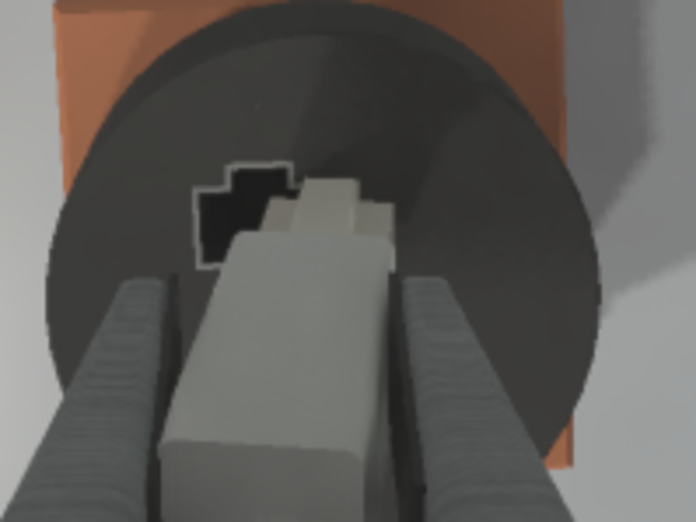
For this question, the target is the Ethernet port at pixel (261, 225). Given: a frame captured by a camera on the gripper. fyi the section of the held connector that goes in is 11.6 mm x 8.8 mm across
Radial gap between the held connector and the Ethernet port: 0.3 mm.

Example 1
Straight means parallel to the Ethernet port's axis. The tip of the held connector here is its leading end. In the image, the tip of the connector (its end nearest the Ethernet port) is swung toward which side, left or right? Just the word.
right
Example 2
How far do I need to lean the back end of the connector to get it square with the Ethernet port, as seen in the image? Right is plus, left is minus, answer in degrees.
8°
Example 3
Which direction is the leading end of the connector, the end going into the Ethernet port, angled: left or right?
right
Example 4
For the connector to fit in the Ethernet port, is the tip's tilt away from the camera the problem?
No
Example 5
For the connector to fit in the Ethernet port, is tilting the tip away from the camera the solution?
Yes
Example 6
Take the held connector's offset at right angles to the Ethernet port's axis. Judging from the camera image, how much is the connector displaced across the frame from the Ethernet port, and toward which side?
6.7 mm toward the right
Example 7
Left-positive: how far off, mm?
-6.7 mm
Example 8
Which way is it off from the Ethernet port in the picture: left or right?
Right
